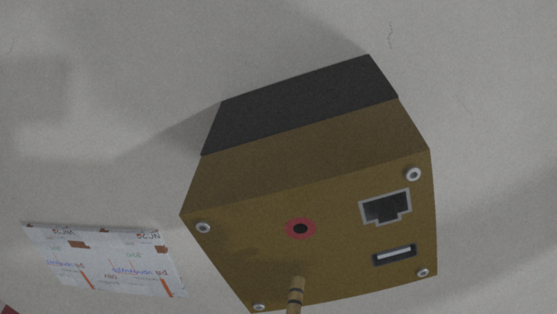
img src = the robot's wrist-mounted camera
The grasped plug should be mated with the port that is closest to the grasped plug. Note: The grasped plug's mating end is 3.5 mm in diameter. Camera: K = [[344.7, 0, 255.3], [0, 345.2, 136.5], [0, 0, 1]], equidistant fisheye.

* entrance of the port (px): (300, 228)
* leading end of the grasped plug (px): (298, 278)
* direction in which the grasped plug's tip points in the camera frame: [0.20, -0.53, 0.83]
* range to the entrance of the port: 9.9 cm
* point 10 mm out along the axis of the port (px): (300, 255)
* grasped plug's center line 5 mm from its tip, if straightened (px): (298, 293)
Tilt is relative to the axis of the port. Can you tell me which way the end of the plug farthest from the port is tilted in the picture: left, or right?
Left
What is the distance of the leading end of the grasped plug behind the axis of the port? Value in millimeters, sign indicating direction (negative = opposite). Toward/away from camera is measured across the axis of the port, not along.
+3
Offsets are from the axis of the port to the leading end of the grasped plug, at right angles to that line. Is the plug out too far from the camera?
Yes
